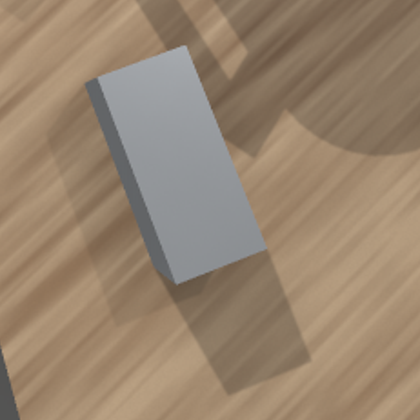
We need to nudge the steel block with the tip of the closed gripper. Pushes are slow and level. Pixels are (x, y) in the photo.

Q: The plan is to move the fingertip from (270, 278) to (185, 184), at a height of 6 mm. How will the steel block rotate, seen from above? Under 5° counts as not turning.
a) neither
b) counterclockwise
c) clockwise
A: a
